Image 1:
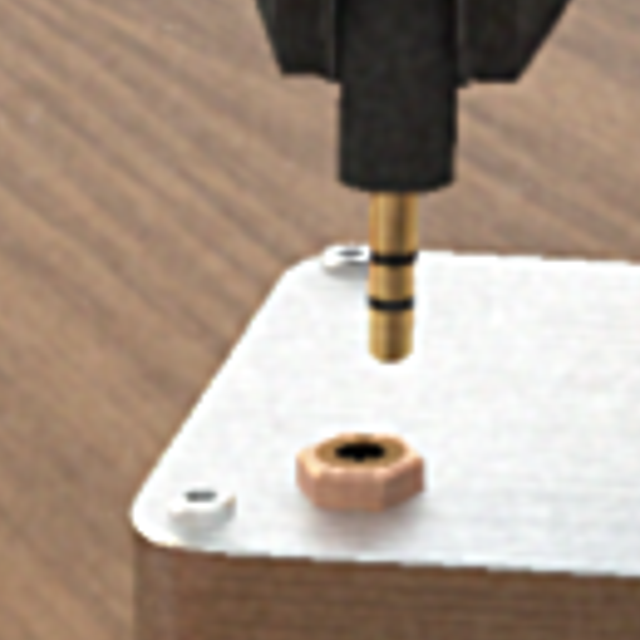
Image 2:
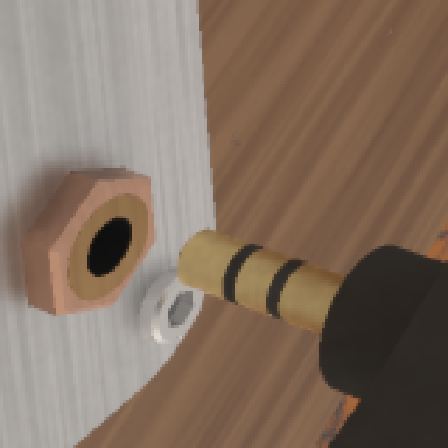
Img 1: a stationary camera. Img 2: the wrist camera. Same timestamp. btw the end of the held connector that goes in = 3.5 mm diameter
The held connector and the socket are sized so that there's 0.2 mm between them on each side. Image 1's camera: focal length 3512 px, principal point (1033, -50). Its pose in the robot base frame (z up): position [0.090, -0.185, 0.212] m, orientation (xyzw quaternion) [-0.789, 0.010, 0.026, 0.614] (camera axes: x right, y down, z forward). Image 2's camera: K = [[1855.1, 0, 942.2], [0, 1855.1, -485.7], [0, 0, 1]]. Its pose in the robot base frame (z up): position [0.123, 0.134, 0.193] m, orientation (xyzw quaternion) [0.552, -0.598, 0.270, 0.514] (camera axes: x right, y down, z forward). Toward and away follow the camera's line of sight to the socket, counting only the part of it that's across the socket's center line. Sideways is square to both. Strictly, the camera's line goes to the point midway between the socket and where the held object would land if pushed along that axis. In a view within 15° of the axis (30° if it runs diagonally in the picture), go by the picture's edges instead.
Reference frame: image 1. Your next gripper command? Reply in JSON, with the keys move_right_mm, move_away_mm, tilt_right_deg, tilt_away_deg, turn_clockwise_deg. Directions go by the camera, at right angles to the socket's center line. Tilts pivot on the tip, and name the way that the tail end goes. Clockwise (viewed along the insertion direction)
{"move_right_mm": -2.0, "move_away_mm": 0.2, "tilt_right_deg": -1, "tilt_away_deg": 0, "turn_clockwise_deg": 0}
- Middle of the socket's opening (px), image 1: (361, 452)
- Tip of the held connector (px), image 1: (389, 358)
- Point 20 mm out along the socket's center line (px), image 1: (363, 195)
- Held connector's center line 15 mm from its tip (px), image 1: (396, 164)
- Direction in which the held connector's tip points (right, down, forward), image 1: [-0.08, 0.97, 0.24]
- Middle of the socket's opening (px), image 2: (109, 246)
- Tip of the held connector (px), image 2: (191, 254)
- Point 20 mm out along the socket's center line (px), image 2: (354, 337)
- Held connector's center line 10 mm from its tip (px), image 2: (315, 298)
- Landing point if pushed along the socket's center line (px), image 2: (103, 222)
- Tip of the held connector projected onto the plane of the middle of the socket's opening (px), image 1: (388, 452)
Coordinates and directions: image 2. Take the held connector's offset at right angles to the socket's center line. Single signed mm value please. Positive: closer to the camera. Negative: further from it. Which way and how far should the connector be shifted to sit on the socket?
-1.6
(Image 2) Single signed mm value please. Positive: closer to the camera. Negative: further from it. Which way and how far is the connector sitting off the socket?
1.6
